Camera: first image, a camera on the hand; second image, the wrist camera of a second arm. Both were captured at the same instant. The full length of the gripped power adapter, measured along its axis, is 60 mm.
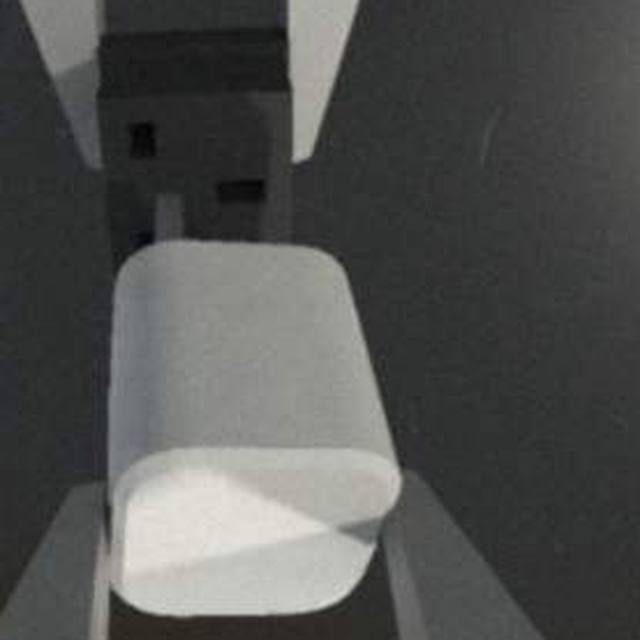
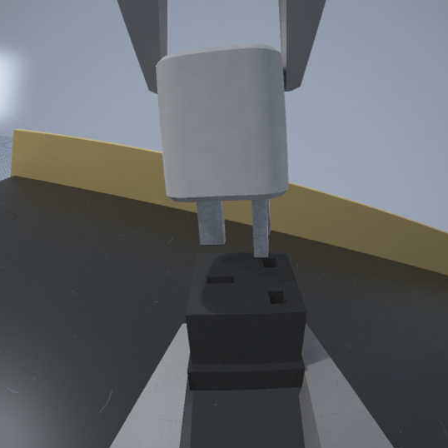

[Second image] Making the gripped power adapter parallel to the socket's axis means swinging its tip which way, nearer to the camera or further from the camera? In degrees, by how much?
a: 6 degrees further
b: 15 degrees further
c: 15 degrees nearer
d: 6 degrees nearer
a

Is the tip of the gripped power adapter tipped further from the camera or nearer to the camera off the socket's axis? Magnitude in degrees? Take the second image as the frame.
nearer, 6 degrees

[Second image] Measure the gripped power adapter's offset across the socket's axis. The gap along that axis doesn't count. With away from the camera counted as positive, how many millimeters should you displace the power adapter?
-8.9 mm

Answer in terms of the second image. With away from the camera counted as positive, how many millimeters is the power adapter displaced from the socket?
8.9 mm

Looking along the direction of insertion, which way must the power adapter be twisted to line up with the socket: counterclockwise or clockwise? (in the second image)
counterclockwise

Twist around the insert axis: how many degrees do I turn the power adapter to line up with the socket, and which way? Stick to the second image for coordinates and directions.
8°, counterclockwise

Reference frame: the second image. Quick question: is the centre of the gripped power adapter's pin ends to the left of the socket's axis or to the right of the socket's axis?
left

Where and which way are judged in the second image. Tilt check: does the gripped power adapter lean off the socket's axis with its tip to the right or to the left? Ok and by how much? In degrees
right, 2 degrees

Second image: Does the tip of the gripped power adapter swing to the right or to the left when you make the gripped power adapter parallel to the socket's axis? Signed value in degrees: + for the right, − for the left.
-2
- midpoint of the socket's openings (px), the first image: (198, 194)
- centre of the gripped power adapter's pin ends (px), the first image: (215, 260)
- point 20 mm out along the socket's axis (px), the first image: (200, 255)
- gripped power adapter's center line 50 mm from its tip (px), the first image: (242, 490)
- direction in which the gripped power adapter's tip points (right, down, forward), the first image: [-0.09, -0.64, 0.76]
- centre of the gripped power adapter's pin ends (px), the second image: (235, 243)
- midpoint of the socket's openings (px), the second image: (243, 278)
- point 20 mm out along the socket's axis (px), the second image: (243, 219)
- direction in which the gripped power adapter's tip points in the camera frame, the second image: [0.06, 0.94, 0.33]
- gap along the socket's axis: 8.3 mm
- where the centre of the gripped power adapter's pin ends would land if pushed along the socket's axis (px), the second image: (235, 265)
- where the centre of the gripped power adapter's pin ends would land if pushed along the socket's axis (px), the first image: (214, 235)
